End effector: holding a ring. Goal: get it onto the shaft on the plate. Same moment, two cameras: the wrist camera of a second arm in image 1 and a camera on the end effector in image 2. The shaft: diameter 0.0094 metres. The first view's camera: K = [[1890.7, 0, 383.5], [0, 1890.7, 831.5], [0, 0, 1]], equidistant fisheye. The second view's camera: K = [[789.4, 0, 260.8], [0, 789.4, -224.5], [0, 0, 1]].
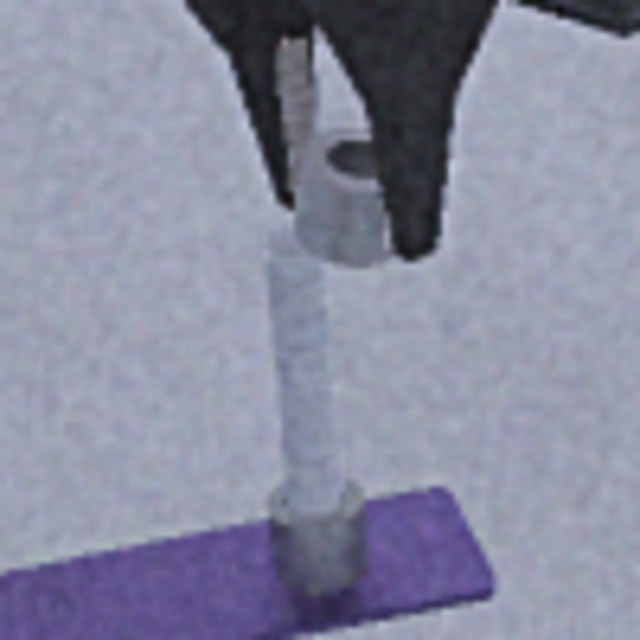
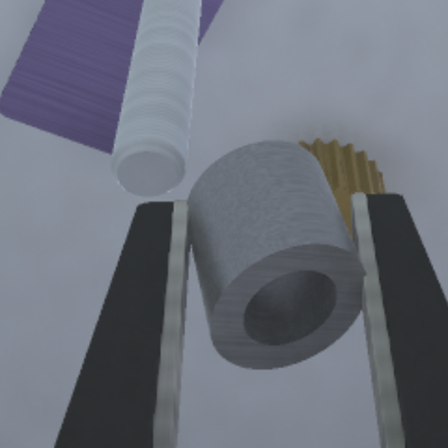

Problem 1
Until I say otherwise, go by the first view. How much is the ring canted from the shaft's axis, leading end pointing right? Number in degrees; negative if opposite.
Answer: -9
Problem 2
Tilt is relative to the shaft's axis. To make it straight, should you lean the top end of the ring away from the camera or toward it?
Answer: away
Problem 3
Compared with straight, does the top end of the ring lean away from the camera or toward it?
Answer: toward
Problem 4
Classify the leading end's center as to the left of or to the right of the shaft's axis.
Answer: right
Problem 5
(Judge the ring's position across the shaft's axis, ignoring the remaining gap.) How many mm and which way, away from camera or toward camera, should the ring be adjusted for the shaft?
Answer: 10.0 mm away from the camera.
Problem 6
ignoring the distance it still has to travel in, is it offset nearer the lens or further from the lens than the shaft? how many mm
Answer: nearer the lens, 10.0 mm
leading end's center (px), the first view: [350, 234]
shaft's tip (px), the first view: [292, 236]
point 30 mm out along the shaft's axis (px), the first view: [276, 57]
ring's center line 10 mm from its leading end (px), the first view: [358, 181]
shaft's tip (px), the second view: [147, 174]
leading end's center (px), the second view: [255, 196]
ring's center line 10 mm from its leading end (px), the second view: [279, 273]
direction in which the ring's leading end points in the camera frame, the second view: [-0.26, -0.32, 0.91]
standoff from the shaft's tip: 0.43 cm
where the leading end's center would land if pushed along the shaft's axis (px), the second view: [255, 166]
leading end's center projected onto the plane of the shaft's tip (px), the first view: [352, 260]
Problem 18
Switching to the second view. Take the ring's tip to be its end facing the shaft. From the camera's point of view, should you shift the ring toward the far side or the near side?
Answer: The far side
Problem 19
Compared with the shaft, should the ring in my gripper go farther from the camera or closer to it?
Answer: It should go farther from the camera.
